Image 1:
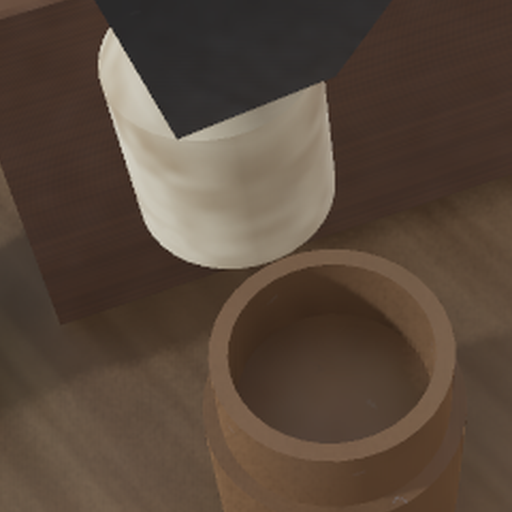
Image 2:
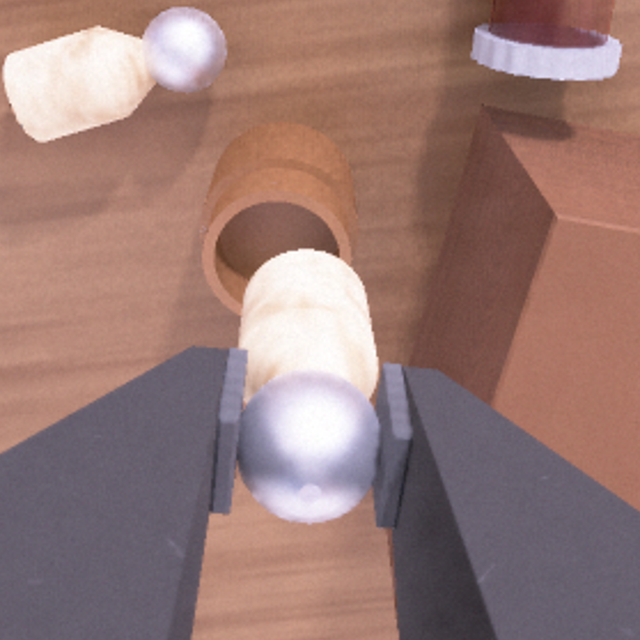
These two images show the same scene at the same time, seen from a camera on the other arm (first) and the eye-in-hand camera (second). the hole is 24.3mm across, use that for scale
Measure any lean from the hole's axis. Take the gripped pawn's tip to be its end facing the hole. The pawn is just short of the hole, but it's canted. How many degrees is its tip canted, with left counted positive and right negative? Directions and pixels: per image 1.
-2°
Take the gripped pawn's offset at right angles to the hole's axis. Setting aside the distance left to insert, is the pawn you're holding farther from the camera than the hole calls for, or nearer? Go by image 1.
Farther
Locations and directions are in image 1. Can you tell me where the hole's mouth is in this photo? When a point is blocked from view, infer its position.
(331, 350)
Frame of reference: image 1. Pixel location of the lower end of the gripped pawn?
(237, 190)
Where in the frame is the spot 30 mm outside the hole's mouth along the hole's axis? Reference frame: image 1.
(322, 192)
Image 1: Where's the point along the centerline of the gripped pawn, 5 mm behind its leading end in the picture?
(231, 158)
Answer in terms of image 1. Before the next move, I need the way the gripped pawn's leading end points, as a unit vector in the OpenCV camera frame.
[0.06, 0.49, 0.87]
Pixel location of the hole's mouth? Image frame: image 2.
(276, 259)
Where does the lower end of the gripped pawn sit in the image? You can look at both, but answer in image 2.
(305, 305)
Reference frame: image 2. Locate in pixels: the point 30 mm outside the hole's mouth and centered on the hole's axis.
(269, 344)
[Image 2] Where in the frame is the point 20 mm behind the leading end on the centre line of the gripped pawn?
(307, 374)
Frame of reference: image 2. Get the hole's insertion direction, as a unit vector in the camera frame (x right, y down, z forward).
[0.00, -0.37, 0.93]
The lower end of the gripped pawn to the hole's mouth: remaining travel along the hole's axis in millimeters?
28.8 mm
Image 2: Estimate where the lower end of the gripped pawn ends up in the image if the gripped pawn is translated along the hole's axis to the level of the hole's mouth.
(306, 229)
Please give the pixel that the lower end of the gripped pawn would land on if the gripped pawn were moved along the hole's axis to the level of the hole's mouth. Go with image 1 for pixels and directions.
(259, 342)
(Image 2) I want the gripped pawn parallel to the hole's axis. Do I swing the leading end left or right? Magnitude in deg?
right, 1 deg
